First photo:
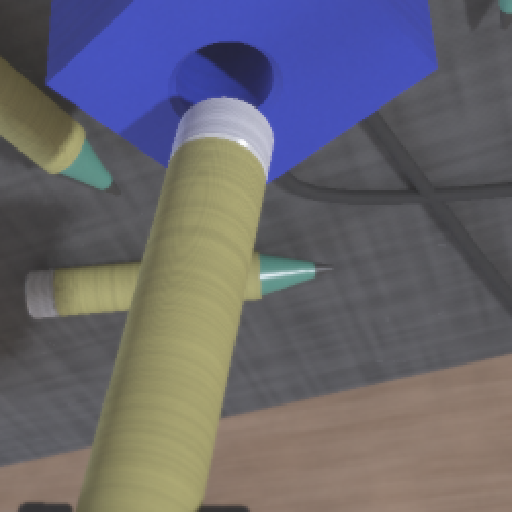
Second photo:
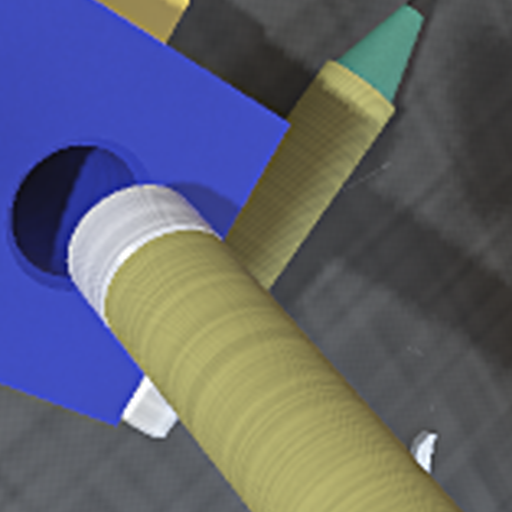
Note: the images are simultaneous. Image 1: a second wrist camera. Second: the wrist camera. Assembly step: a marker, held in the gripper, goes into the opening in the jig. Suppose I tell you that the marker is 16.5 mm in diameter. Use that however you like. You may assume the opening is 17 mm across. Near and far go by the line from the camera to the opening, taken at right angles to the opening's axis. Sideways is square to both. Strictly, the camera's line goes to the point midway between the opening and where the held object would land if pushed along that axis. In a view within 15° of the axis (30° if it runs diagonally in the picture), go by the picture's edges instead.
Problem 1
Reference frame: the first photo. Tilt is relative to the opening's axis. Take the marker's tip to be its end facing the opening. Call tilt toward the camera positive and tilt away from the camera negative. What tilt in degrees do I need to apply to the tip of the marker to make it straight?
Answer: +6°
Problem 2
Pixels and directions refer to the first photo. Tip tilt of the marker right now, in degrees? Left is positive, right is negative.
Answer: -10°
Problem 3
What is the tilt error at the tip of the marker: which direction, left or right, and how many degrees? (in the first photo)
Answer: Right, 10°
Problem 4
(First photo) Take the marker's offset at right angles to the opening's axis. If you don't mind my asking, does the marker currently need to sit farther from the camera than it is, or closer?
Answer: closer
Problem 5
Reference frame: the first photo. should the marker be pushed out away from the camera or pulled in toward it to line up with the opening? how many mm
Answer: pulled in toward the camera, 1.0 mm
